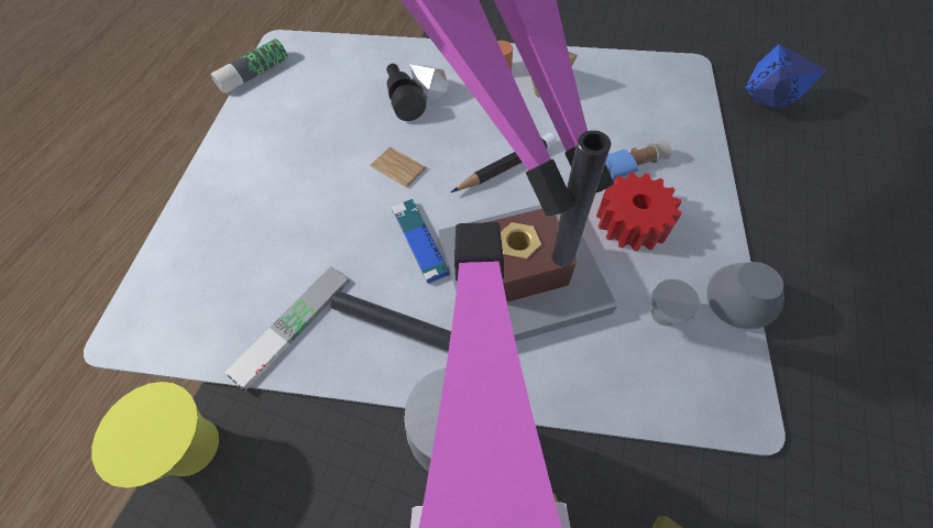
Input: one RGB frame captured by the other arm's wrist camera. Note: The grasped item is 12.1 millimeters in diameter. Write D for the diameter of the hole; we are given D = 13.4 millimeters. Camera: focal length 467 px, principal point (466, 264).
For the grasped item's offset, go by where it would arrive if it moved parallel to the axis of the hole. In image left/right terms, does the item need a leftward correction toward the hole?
Yes
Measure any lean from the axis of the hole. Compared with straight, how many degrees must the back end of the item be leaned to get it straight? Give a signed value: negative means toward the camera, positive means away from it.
+3°
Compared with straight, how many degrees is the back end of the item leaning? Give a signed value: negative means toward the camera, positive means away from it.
-3°
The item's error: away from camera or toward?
Toward the camera.
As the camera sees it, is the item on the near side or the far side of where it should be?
the near side
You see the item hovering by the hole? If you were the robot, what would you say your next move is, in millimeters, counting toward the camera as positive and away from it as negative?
-17.2 mm
